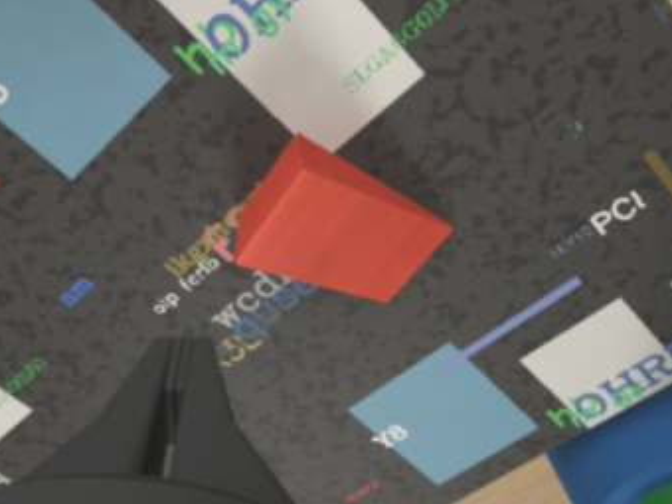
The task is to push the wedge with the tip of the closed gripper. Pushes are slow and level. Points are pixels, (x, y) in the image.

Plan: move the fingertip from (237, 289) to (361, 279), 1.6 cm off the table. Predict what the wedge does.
It slides, and turns counterclockwise by about 25° (seen from above).
